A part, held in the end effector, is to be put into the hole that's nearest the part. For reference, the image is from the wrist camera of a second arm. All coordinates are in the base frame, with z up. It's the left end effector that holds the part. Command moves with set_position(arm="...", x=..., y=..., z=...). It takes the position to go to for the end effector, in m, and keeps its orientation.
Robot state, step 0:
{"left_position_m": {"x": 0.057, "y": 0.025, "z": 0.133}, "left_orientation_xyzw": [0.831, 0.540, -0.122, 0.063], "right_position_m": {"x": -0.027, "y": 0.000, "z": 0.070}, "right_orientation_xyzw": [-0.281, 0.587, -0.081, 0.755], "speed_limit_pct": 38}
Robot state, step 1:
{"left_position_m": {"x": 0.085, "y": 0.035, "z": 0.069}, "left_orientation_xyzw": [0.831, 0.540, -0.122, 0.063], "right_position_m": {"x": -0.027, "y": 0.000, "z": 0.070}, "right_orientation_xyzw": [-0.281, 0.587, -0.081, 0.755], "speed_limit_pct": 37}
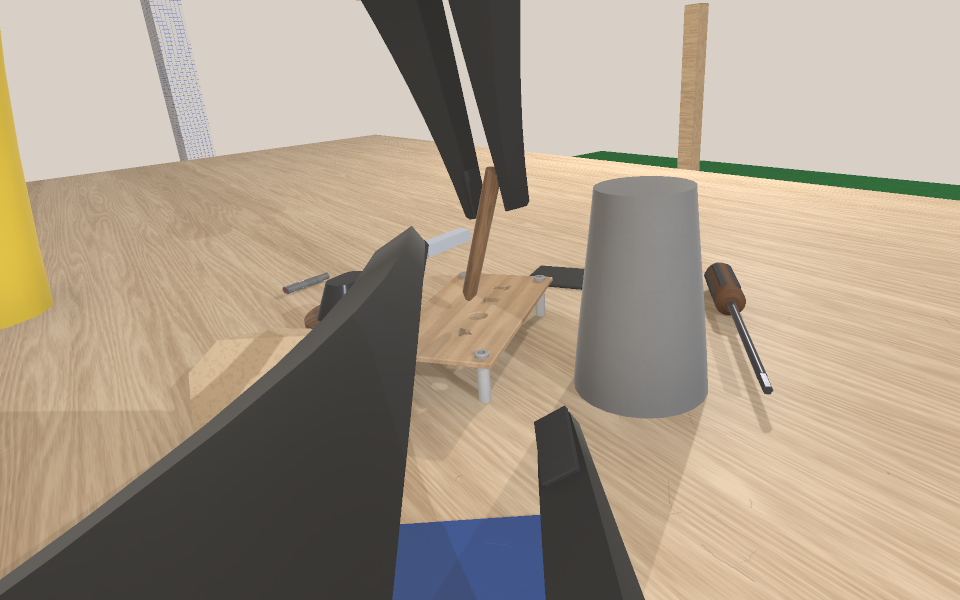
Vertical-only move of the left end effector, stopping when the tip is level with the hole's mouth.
set_position(arm="left", x=0.085, y=0.035, z=0.060)
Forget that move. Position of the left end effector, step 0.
{"x": 0.057, "y": 0.025, "z": 0.133}
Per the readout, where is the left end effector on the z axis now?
0.069
